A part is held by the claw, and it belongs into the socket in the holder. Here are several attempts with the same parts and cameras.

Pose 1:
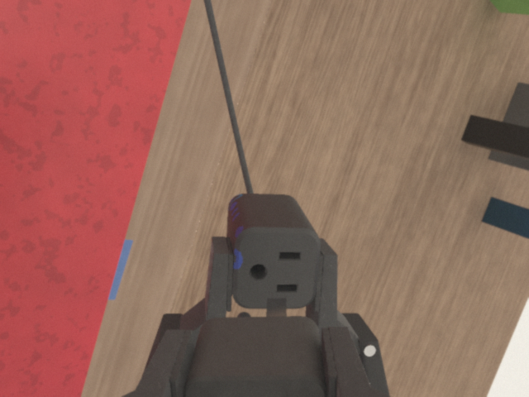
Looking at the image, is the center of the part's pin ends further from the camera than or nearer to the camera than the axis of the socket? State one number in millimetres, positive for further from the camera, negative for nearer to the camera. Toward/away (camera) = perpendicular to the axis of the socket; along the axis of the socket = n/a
6.5
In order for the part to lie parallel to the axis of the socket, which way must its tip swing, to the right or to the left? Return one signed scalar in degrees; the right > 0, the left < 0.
-8
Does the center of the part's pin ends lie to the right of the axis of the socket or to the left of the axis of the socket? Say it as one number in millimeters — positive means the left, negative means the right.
8.4
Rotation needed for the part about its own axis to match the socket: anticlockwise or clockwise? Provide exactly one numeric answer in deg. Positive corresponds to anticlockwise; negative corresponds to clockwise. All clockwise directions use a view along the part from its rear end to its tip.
-6
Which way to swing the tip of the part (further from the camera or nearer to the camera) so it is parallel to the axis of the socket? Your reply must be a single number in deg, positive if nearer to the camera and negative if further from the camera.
2
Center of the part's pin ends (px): (261, 317)

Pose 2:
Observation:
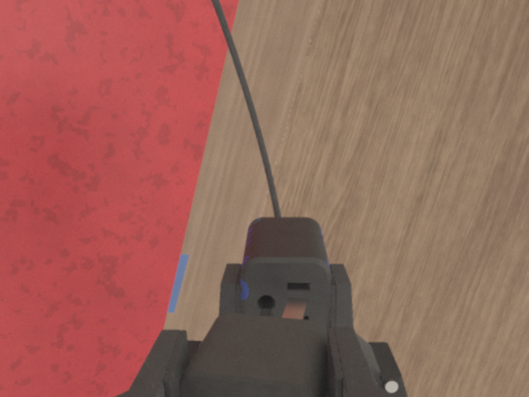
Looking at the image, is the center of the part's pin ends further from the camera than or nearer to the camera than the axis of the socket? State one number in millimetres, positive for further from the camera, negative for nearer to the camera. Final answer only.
0.3
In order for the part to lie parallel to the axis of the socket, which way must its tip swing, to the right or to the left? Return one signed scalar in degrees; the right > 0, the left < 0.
-12
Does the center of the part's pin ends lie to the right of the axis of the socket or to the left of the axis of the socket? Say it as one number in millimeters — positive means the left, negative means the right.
-0.3
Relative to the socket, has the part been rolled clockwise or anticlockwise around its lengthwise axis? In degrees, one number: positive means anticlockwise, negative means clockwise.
2
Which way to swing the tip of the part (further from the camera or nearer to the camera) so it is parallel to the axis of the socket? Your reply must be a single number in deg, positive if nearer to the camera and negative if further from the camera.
-2
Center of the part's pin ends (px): (284, 315)

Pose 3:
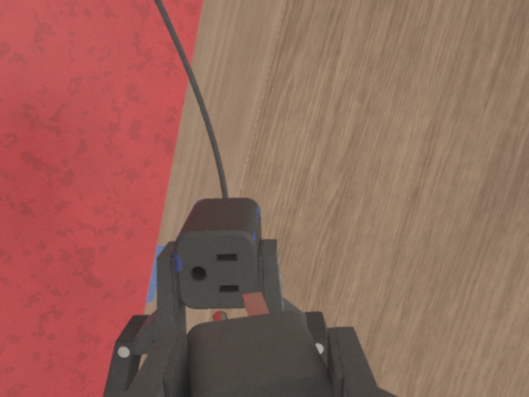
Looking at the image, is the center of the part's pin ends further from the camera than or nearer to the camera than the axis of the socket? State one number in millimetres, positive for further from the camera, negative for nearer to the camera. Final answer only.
0.6
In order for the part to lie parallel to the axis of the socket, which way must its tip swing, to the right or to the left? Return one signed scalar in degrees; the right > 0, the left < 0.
14
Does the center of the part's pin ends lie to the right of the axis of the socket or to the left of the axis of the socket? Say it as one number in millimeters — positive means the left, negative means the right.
-10.9
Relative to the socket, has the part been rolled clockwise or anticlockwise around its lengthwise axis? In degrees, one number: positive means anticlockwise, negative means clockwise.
0
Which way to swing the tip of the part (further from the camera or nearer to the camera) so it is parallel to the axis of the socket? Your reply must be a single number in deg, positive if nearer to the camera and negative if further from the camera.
0
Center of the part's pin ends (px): (237, 313)

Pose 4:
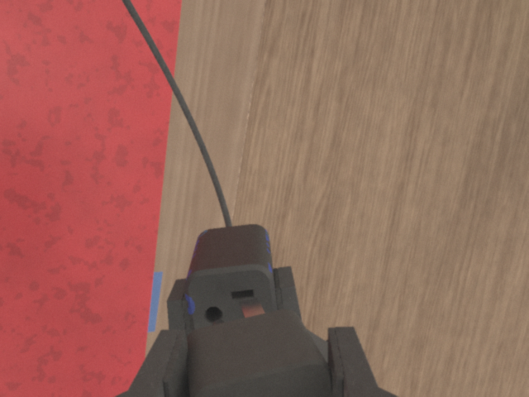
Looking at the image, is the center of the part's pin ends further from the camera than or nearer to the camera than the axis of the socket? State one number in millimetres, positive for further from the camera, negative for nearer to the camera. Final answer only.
-1.3
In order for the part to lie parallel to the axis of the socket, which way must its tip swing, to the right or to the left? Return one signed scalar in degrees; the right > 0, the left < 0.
10
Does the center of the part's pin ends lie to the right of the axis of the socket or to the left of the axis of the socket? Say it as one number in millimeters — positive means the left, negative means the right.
-2.1
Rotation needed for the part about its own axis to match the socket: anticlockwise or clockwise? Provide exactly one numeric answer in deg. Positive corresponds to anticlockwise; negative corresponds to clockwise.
-1
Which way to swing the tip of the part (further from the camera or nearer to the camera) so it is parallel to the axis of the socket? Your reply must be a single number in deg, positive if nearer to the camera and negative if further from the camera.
3
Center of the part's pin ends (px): (235, 321)

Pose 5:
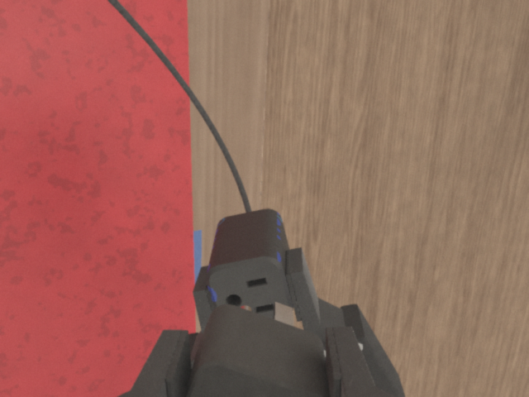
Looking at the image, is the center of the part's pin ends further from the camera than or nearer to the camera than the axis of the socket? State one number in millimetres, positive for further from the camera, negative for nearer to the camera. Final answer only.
-14.5
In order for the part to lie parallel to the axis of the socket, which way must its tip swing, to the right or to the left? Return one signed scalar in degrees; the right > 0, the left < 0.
-1
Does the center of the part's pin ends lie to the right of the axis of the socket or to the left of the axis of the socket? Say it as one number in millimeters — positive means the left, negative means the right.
-5.5
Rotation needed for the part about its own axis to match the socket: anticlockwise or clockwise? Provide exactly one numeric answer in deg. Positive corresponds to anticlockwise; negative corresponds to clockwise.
34
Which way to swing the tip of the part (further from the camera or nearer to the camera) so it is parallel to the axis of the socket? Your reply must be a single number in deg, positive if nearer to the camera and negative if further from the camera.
8
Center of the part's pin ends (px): (262, 317)

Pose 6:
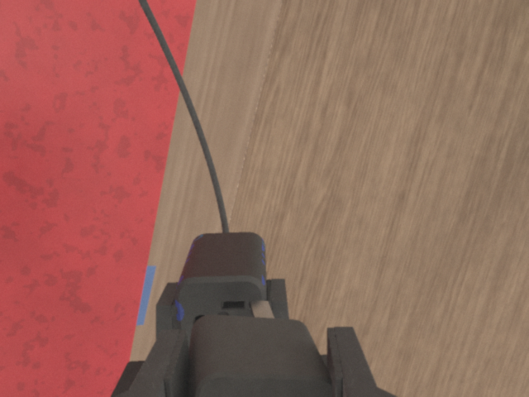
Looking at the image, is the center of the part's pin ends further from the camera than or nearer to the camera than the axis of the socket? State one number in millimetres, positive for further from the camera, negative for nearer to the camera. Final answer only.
-5.0
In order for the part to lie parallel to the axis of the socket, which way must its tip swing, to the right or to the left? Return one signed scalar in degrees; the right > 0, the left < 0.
9
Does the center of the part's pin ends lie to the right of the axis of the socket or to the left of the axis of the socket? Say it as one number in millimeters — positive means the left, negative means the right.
-6.9
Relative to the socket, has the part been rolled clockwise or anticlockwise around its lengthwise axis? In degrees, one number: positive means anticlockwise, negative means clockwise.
-11
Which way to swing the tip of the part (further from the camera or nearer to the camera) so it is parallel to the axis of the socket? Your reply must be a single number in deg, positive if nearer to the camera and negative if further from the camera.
1
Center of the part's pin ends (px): (240, 318)

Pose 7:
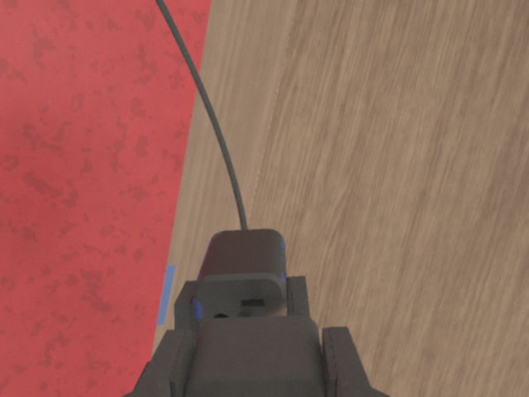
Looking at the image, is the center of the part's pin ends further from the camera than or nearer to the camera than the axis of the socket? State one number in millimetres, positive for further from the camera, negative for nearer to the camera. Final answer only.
-2.5
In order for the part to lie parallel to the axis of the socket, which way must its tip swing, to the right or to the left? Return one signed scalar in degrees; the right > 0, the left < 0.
0
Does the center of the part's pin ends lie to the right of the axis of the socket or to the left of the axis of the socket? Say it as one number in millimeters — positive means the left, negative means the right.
-7.6
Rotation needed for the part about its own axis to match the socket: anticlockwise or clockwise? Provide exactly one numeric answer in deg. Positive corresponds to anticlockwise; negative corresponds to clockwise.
0
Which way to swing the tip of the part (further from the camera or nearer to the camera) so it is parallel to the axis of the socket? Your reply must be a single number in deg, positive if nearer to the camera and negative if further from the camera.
0
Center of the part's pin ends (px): (261, 317)

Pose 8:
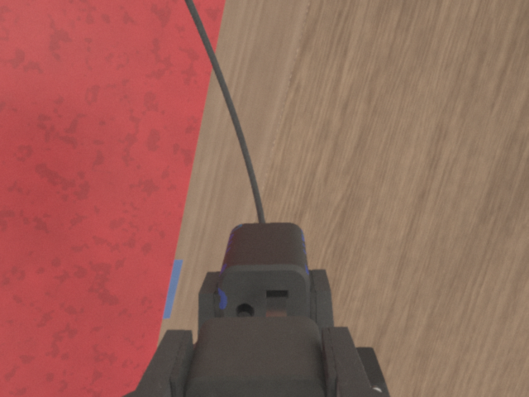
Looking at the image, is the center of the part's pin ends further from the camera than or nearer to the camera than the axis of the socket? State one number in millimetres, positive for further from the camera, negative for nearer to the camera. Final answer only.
0.0
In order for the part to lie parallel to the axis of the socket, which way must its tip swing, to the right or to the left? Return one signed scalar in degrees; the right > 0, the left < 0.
0
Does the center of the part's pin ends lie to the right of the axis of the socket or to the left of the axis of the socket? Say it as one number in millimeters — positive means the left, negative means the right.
0.0
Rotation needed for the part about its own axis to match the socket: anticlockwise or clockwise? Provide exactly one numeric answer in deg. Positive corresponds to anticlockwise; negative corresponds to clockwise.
0
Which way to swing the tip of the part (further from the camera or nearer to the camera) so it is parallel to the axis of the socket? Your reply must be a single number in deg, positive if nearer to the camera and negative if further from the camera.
0
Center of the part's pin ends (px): (261, 317)
